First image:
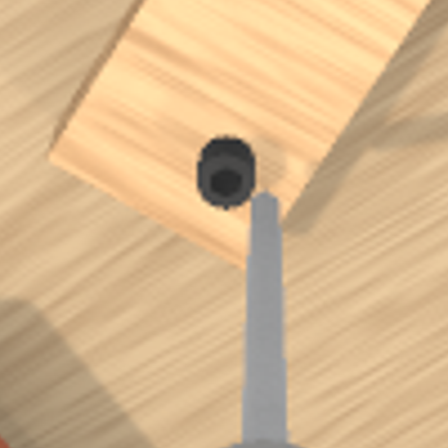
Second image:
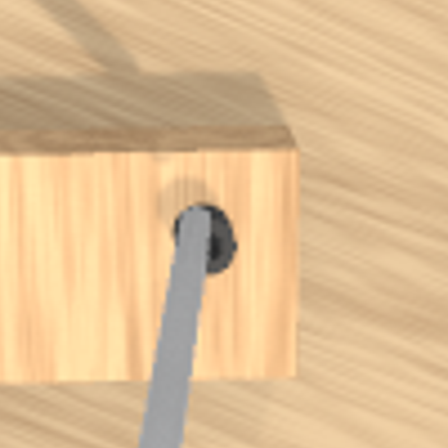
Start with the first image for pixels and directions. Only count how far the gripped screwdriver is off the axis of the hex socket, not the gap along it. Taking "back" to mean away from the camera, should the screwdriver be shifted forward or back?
forward

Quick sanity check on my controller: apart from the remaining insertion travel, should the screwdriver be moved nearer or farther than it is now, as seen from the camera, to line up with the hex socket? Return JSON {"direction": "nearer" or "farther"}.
{"direction": "nearer"}

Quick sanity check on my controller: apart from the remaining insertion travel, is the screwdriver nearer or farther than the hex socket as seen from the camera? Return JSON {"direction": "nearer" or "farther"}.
{"direction": "farther"}

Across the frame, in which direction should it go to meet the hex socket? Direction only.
left

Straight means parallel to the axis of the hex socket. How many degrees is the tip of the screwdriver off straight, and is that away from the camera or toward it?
10°, away from the camera

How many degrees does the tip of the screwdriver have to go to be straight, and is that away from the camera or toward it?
10°, toward the camera
